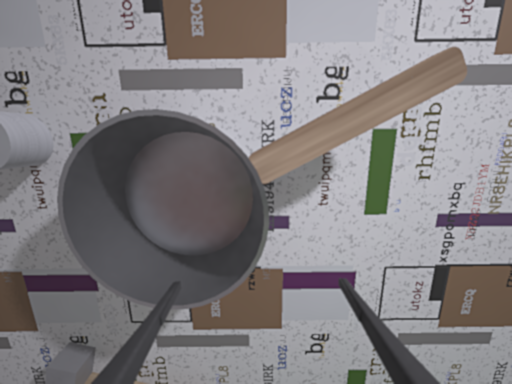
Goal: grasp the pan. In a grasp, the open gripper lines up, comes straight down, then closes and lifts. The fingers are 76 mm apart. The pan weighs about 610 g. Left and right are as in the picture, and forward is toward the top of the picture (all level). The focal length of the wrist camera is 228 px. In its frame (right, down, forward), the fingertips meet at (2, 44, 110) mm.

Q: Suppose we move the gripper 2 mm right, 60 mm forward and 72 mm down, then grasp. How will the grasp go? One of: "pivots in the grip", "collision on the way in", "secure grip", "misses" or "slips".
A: collision on the way in
